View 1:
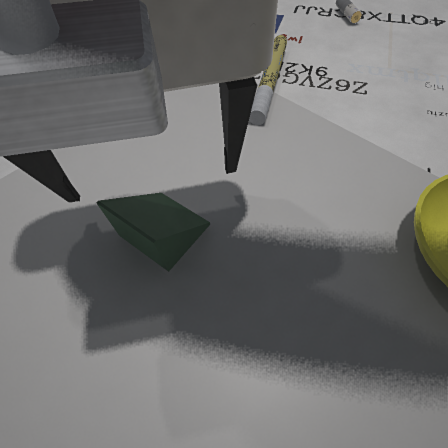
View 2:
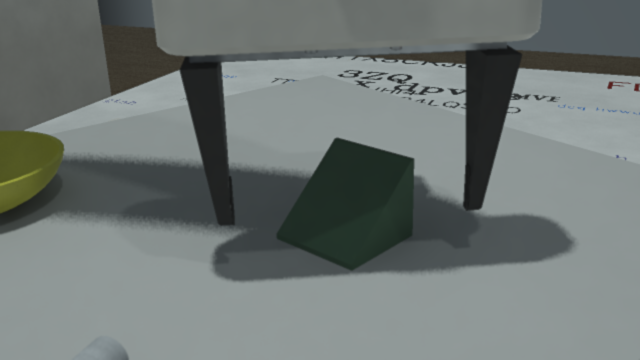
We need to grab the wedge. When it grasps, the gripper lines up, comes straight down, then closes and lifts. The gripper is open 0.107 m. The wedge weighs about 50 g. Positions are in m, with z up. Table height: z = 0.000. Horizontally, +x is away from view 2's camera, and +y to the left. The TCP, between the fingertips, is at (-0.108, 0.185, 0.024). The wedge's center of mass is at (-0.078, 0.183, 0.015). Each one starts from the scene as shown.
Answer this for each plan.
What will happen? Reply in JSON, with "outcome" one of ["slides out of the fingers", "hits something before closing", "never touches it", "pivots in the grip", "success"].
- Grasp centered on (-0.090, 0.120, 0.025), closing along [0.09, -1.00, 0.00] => {"outcome": "hits something before closing"}
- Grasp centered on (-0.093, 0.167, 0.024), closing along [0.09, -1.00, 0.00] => {"outcome": "slides out of the fingers"}
